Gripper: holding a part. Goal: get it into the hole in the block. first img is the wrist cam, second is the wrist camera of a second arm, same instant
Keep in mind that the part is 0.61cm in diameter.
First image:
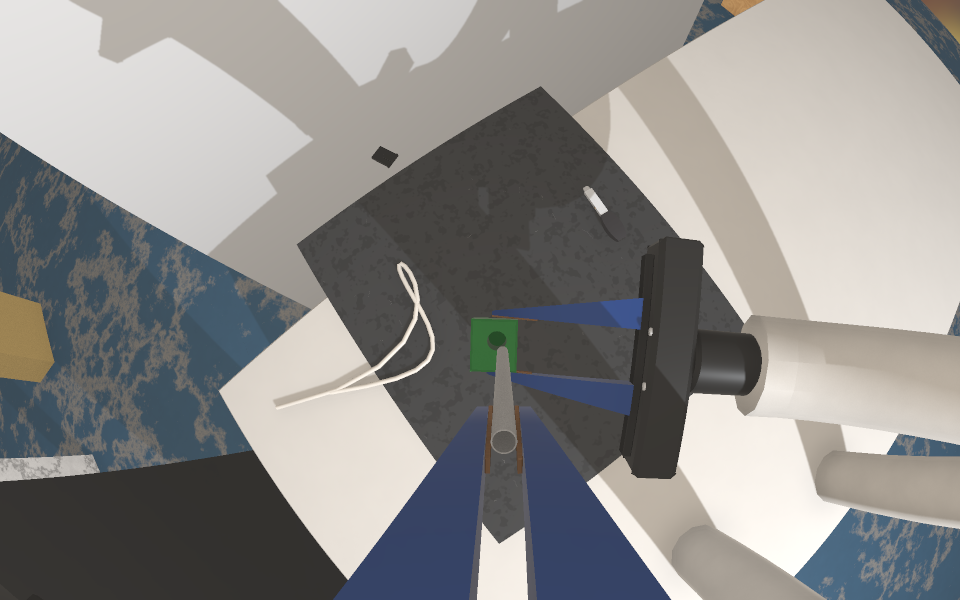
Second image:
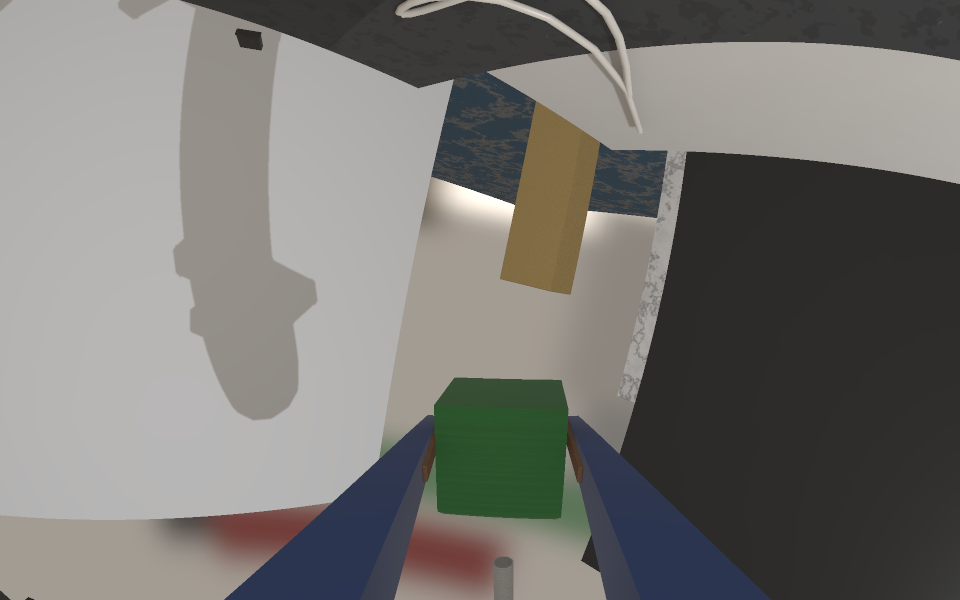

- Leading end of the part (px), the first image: [502, 351]
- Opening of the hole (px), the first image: [496, 340]
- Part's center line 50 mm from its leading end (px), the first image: [502, 368]
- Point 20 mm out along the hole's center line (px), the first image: [496, 343]
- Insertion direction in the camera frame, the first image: [0.05, 0.01, 1.00]
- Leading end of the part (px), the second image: [503, 562]
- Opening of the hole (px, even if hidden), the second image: [491, 496]
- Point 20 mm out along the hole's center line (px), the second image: [490, 552]
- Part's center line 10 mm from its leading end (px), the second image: [503, 586]
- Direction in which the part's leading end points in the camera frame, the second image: [-0.04, -1.00, -0.06]
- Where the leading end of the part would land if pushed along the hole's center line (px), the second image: [504, 503]
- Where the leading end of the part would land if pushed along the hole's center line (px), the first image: [502, 348]
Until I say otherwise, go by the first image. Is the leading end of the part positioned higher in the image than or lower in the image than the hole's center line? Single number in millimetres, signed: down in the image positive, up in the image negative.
4
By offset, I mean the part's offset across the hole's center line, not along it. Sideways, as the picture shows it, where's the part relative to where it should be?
Too far right
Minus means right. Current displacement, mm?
-3 mm
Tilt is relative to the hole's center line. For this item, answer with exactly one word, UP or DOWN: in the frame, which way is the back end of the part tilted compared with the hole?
DOWN
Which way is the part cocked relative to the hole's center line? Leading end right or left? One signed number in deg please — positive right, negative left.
0
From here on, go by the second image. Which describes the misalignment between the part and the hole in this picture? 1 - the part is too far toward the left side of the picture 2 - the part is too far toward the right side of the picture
2
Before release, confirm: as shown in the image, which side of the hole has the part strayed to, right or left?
Right
